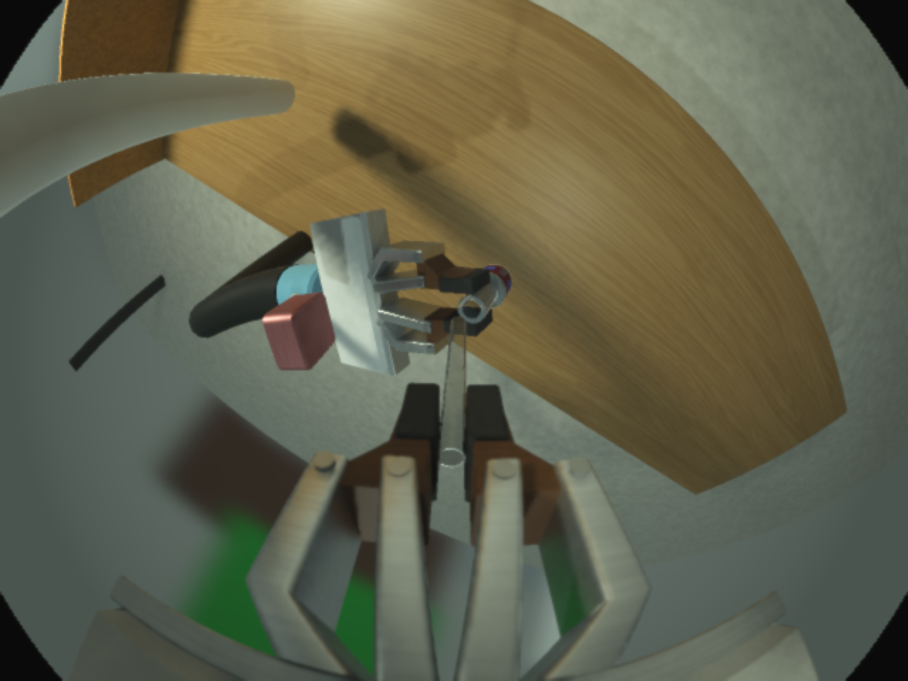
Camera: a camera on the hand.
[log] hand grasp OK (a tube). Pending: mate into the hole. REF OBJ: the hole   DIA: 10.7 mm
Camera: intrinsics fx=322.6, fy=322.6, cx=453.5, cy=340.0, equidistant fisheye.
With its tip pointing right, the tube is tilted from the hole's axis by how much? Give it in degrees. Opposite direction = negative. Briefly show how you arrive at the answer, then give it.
Tip at (458, 323)
50 mm back along its center line: (455, 384)
If it were straight, that would be at (411, 380)
The difference has a component of 41.9 px right
At about 2.82 px/mm, that's 41.9 / 2.82 = 14.9 mm
Its tail end leans asin(14.9 / 50) = 17° that way, so its tip points left
=> -17

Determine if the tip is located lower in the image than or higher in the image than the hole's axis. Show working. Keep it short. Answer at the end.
Tip at (458, 323), hole at (471, 309)
Gap along the axis ≈ 27.4 mm
Pushed straight in, it lands at (474, 304)
Its miss has a component of 6.1 px up in the image
Scale that way ≈ 1.72 px/mm
Offset = 6.1 / 1.72 = 3.5 mm
=> higher

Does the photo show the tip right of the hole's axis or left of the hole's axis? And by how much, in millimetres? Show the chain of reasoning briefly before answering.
Tip at (458, 323), hole at (471, 309)
Gap along the axis ≈ 27.4 mm
Pushed straight in, it lands at (474, 304)
Its miss has a component of 3.1 px right
Scale that way ≈ 1.78 px/mm
Offset = 3.1 / 1.78 = 1.7 mm
=> 1.7 mm right

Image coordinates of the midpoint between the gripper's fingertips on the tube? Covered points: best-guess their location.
(452, 418)

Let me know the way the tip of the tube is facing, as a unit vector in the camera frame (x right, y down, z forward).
[0.04, -0.45, 0.89]

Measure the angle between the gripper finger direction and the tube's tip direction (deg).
2

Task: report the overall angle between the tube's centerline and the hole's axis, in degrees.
17
